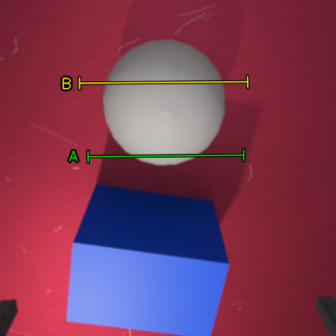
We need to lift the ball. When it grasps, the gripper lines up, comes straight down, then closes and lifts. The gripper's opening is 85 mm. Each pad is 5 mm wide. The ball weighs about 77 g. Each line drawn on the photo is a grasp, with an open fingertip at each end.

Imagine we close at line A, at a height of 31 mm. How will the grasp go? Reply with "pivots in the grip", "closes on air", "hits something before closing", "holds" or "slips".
slips
